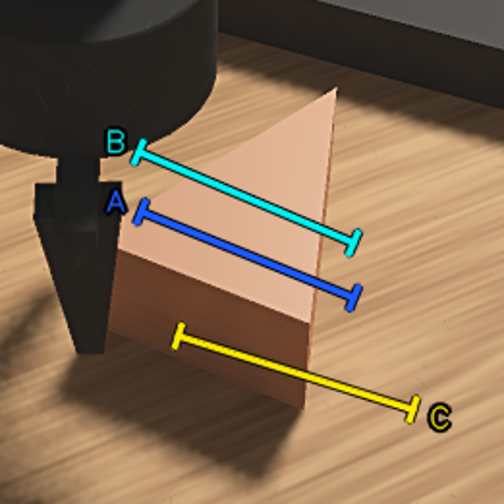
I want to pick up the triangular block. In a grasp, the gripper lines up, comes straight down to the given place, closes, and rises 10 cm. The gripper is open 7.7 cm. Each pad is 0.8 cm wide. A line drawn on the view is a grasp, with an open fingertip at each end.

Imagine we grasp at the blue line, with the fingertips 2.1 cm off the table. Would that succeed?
Yes
